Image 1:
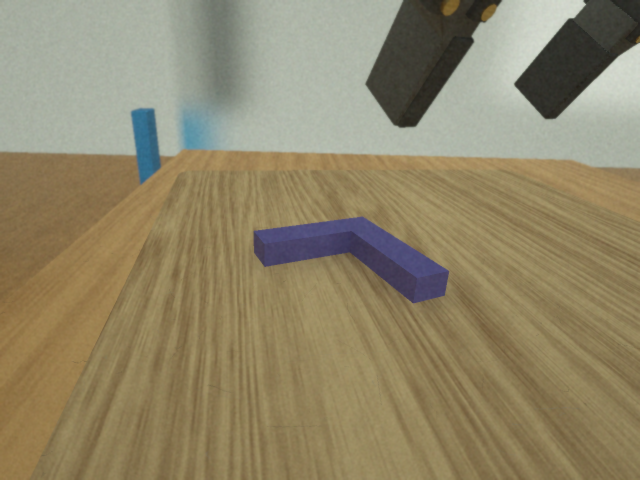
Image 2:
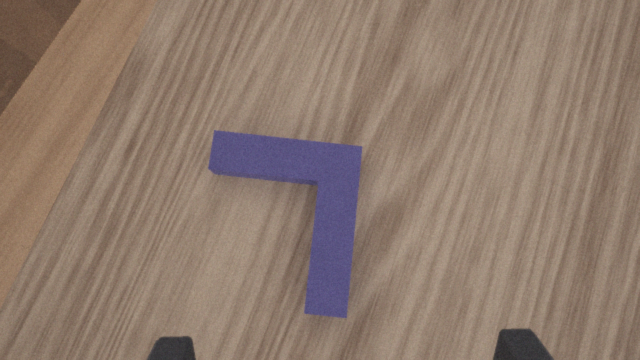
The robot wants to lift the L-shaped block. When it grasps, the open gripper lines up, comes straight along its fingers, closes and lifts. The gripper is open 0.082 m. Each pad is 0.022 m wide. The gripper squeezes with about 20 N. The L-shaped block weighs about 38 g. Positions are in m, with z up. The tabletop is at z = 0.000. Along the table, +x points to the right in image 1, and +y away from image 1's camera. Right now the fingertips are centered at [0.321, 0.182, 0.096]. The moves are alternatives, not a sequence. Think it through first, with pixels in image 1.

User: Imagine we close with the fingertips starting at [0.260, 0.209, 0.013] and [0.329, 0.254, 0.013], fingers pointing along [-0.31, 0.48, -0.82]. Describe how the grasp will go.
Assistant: Open fingertips: [319, 250] and [423, 226]
Their height above the table: 0.013 m
Way in: clear.
The fingers overlap it by 0.010 m from their tips.
Width at the pads: 0.021 m
Once gripped, the pads press on it head-on.
Weight: about 38 g
Center of mass: [350, 248]
The pads can hold that.
Answer: It's held firmly, and lifts cleanly.

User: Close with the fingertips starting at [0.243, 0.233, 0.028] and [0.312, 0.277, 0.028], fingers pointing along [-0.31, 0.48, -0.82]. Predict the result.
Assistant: Open fingertips: [290, 209] and [393, 192]
Their height above the table: 0.028 m
Way in: clear.
Between the pads: nothing. They close 0.009 m short of it.
Answer: The fingers miss it, and close on air.

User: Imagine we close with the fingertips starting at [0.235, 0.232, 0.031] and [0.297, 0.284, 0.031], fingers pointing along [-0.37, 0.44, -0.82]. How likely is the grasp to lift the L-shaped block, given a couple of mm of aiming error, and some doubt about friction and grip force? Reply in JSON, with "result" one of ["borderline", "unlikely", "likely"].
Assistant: Open fingertips: [276, 205] and [372, 185]
Their height above the table: 0.031 m
Way in: clear.
Between the pads: nothing. They close 0.012 m short of it.
Answer: {"result": "unlikely"}

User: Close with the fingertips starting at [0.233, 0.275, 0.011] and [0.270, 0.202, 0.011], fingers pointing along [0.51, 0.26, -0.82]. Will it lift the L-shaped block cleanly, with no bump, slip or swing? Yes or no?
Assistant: Open fingertips: [280, 211] and [337, 258]
Their height above the table: 0.011 m
Way in: clear.
The fingers overlap it by 0.012 m from their tips.
Width at the pads: 0.020 m
Once gripped, the pads press on it head-on.
Weight: about 38 g
Center of mass: [350, 248]
The pads can hold that.
Answer: Yes

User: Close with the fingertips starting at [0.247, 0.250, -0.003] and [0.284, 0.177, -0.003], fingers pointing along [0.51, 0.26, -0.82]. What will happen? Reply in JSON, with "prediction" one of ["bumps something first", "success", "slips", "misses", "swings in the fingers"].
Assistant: Open fingertips: [297, 244] and [364, 306]
Their height above the table: -0.003 m
Way in: a finger hits the table at [344, 318].
Answer: {"prediction": "bumps something first"}
